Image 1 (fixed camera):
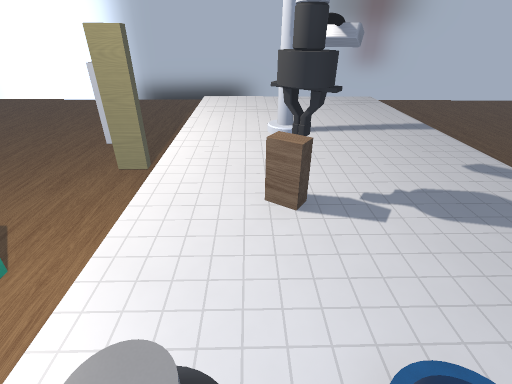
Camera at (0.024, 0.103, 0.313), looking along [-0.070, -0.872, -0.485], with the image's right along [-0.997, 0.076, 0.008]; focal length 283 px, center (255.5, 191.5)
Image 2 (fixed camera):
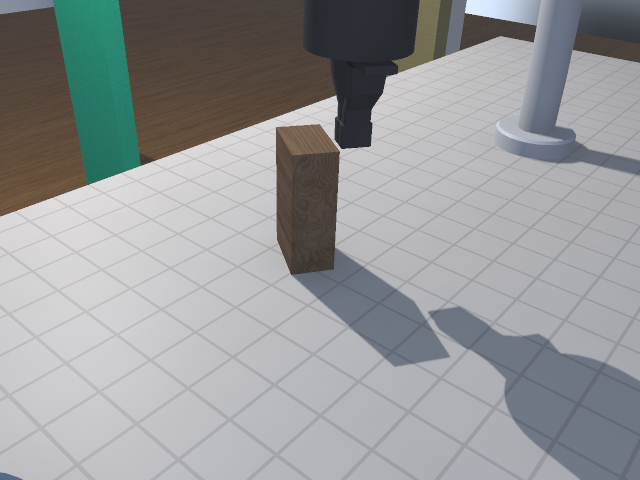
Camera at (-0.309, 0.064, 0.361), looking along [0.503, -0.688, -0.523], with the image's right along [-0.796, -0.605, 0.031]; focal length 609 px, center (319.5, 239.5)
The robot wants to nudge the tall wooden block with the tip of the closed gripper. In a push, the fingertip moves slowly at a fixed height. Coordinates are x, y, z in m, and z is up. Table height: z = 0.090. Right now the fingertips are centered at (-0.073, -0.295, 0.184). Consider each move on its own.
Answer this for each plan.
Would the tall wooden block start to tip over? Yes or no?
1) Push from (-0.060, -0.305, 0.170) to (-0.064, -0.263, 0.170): Yes
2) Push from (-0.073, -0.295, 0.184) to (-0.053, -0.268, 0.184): Yes
